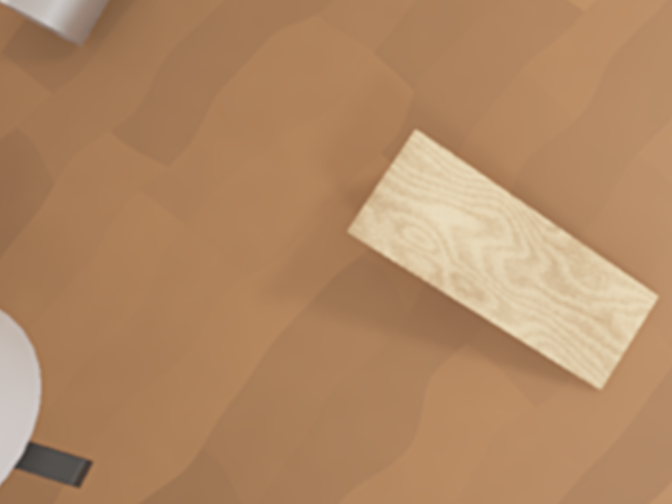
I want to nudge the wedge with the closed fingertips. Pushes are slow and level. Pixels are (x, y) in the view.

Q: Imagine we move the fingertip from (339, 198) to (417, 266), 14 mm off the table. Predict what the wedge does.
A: It slides, and turns counterclockwise by about 15° (seen from above).
